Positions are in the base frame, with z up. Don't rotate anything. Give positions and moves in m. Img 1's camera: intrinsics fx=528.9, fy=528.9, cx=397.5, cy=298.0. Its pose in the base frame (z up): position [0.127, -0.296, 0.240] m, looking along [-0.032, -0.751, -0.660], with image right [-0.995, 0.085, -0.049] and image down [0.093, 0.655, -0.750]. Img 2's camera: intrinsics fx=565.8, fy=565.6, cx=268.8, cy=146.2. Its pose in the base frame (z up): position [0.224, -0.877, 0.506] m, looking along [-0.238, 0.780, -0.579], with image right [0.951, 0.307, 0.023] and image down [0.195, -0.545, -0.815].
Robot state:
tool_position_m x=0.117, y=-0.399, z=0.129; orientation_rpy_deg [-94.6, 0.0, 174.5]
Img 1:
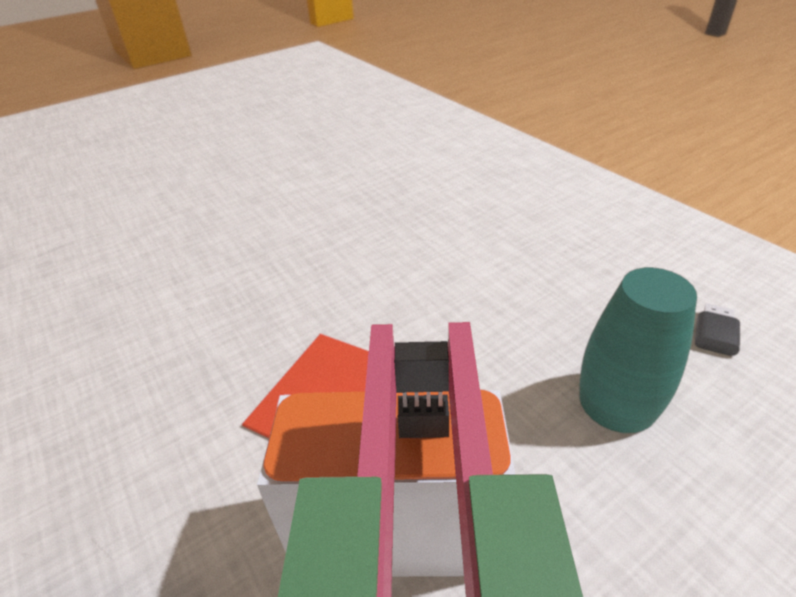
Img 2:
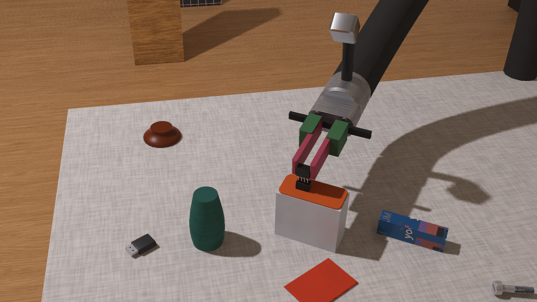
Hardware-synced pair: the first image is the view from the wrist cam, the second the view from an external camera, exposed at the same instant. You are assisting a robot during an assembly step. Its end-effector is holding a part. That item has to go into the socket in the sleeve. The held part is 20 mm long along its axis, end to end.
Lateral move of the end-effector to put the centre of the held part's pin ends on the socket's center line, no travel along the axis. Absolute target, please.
x=0.117, y=-0.399, z=0.129
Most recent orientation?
[-94.6, 0.0, 174.5]
